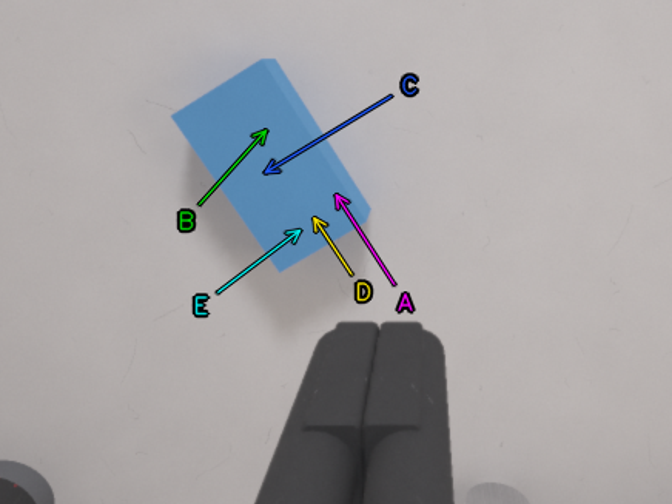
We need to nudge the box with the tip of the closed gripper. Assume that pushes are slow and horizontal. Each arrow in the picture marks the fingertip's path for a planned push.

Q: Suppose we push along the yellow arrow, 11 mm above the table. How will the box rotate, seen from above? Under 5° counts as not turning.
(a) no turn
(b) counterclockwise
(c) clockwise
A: a
